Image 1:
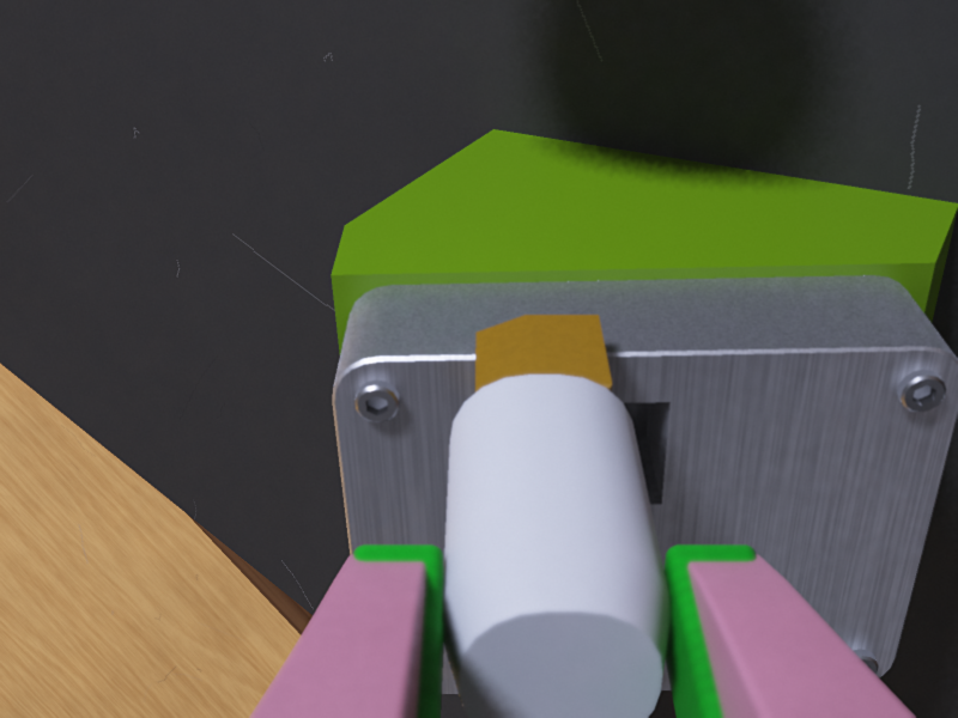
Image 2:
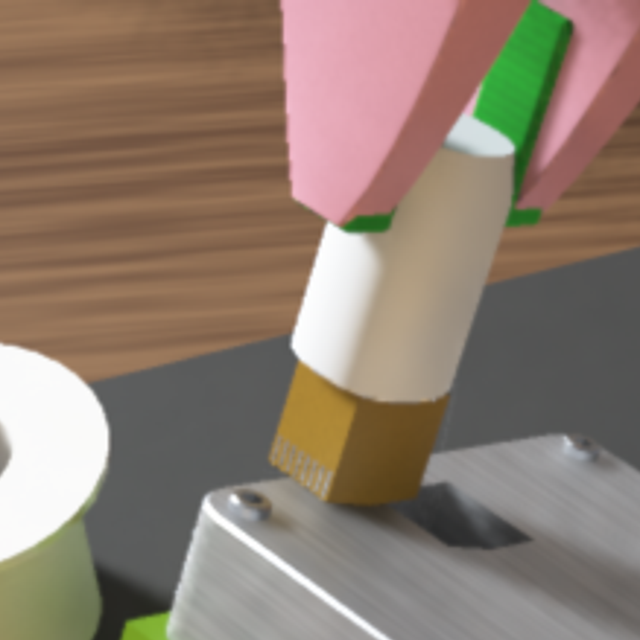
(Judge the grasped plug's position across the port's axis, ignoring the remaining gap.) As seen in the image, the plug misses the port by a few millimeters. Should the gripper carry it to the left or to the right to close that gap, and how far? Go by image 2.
To the right, 15.4 mm
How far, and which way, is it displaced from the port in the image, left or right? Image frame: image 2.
15.4 mm left
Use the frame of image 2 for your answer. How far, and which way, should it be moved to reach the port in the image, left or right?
15.4 mm right
